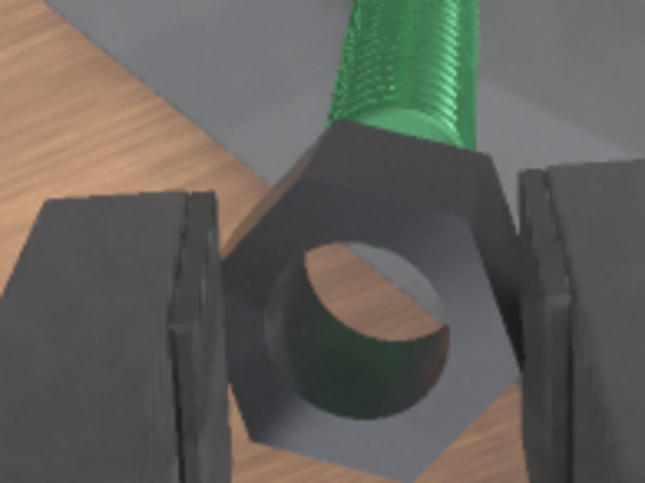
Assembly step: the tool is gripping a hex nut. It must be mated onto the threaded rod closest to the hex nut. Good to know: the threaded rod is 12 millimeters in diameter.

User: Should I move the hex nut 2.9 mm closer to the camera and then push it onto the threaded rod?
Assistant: Not yet. Swing the hex nut's rear end 9° right, pivoting on its leading end. Then make that move, and push it straight on.
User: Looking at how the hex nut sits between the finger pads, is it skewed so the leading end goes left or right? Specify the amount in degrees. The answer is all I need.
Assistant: 14° right
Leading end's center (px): (389, 258)
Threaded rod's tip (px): (395, 181)
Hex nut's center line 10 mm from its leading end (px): (357, 330)
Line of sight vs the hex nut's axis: 29°
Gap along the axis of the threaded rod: 5.9 mm
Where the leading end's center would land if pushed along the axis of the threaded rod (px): (394, 218)
